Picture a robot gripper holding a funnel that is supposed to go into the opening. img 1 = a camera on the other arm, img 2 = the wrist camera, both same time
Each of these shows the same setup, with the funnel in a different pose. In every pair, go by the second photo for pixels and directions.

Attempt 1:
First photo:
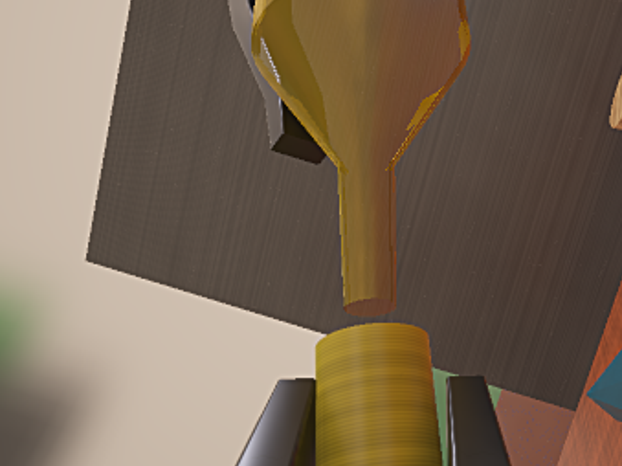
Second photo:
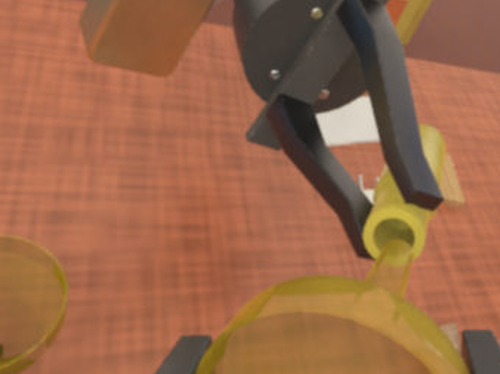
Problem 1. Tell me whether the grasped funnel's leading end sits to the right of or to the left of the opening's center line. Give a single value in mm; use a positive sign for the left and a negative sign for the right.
-2.4
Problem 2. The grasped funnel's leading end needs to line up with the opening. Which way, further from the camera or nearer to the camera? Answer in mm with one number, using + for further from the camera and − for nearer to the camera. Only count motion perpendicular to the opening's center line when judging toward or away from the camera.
-1.0
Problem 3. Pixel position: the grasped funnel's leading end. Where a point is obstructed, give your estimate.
(397, 253)
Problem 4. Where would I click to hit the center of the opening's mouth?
(393, 237)
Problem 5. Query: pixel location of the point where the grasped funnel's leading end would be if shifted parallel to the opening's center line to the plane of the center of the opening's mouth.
(400, 242)

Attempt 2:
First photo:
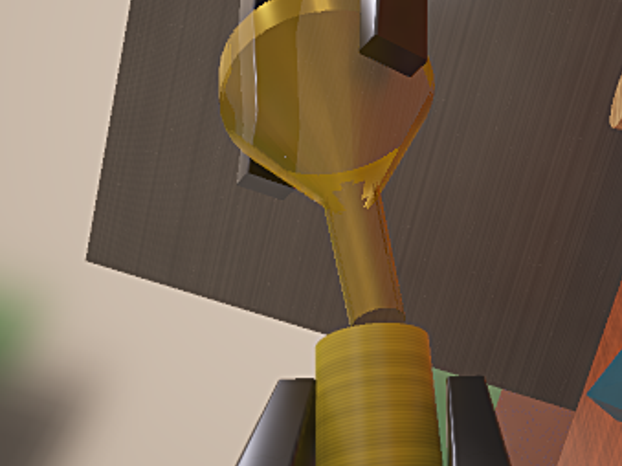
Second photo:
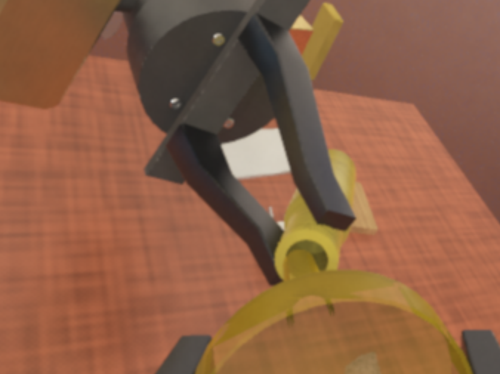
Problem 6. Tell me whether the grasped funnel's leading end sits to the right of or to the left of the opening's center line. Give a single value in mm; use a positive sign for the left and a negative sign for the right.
1.8
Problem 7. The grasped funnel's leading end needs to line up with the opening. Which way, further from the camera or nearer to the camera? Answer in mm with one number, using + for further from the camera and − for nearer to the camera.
-0.7
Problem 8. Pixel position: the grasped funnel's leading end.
(298, 264)
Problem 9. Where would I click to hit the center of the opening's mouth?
(306, 260)
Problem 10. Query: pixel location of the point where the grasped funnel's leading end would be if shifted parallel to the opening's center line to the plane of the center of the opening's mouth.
(300, 260)

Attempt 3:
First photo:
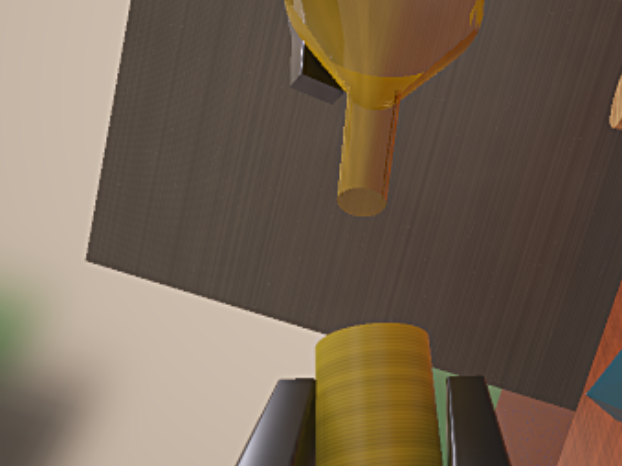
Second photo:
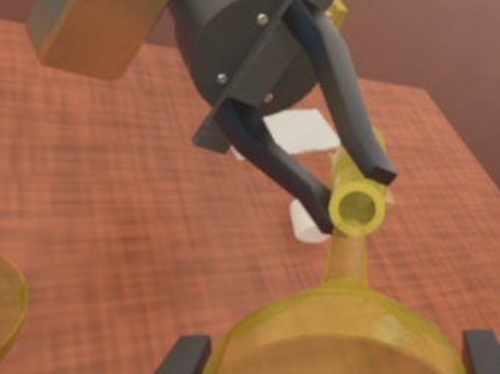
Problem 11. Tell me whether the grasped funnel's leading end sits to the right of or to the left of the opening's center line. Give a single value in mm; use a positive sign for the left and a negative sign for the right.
1.8
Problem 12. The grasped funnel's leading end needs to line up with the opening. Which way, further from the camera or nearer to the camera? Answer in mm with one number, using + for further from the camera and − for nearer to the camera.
1.4
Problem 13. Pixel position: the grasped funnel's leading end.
(349, 233)
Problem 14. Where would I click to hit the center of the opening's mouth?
(357, 209)
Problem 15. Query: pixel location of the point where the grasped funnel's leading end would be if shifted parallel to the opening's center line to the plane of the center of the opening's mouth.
(352, 204)

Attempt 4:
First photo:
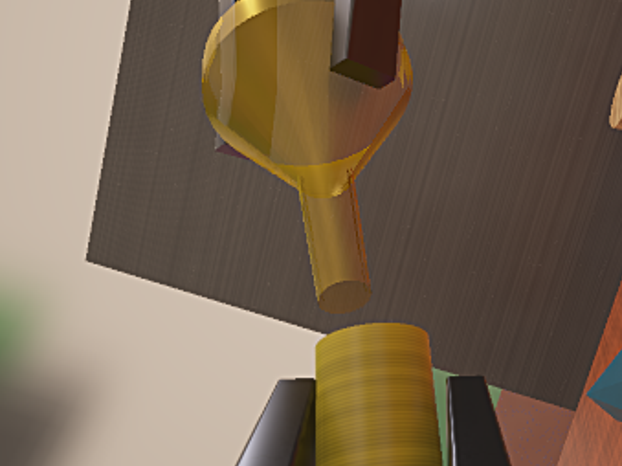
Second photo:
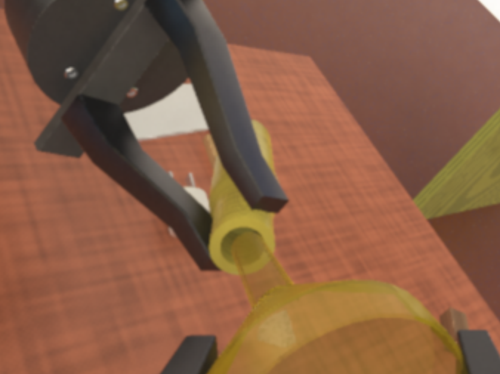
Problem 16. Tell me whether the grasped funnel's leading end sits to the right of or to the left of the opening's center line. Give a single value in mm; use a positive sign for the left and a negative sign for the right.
-1.4
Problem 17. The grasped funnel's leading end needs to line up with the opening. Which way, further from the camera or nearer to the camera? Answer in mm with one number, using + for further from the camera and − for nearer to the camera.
3.9
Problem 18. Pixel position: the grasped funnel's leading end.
(247, 247)
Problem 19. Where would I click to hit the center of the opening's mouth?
(242, 246)
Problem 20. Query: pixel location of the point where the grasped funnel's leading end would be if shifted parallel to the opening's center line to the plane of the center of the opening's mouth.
(247, 233)

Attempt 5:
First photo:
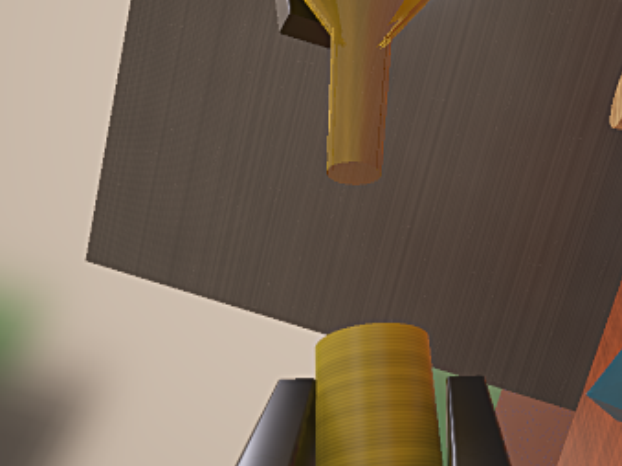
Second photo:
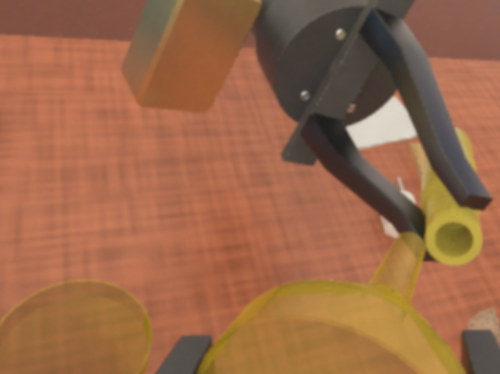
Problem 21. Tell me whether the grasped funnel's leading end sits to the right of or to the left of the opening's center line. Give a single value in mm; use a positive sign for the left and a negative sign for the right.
13.0
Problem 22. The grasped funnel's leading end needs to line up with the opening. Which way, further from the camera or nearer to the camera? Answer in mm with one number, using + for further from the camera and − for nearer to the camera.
8.8
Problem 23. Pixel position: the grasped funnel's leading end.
(409, 246)
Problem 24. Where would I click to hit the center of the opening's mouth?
(453, 239)
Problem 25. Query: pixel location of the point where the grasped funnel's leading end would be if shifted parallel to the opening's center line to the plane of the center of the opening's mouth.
(413, 213)

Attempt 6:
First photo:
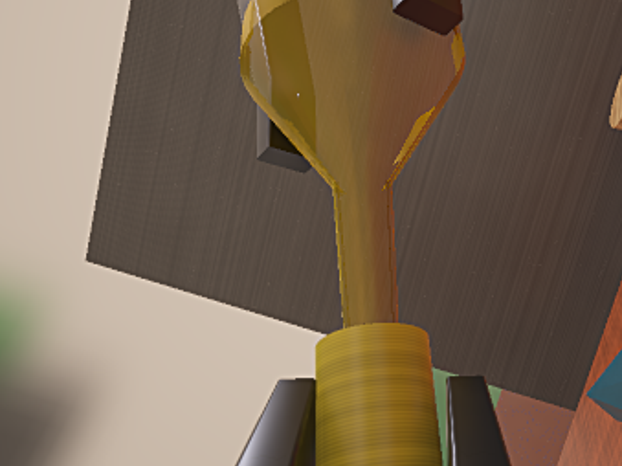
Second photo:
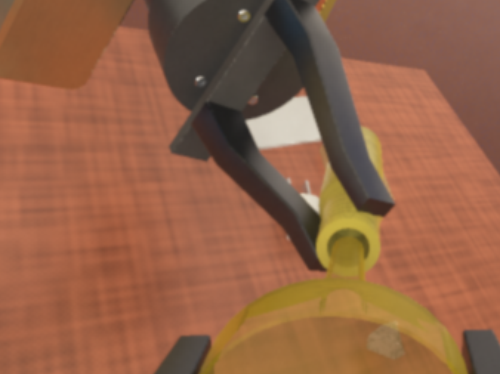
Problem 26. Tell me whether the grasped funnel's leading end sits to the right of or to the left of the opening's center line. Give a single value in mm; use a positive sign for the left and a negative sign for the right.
0.0
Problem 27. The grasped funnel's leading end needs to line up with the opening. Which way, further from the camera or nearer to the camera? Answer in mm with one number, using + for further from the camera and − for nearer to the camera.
0.0
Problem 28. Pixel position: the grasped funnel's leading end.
(348, 250)
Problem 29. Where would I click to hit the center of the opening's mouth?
(348, 247)
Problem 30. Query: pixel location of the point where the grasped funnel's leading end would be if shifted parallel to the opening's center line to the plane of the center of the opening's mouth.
(348, 247)
